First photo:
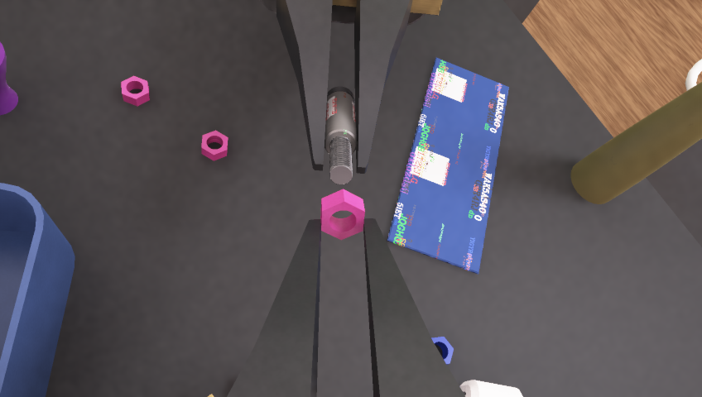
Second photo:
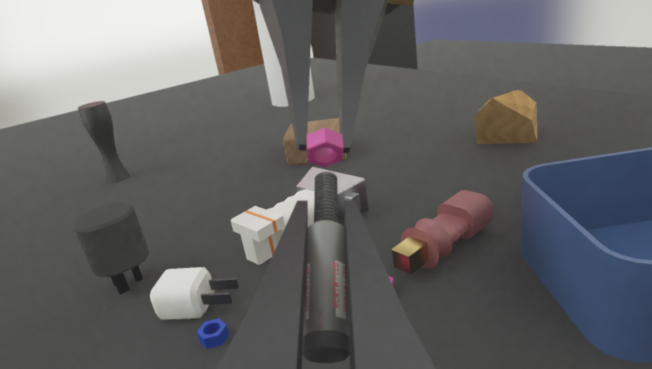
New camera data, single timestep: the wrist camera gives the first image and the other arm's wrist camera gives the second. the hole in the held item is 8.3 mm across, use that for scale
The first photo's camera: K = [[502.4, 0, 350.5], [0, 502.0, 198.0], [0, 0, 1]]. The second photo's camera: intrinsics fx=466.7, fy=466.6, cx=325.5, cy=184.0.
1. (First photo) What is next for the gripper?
Tilt the held item's rear end 3 degrees left, pivoting on its leading end. Shift the held item 3.6 mm towards the camera. Then push it straight on.
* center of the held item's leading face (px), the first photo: (341, 207)
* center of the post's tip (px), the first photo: (341, 175)
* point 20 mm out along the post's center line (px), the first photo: (341, 212)
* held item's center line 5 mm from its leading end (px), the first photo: (342, 217)
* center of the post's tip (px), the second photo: (325, 178)
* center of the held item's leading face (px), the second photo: (325, 155)
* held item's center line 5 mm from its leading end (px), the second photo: (324, 144)
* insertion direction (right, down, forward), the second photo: [0.00, 0.80, -0.60]
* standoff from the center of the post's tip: 13.1 mm
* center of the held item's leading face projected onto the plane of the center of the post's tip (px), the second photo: (325, 184)
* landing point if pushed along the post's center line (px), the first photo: (341, 184)
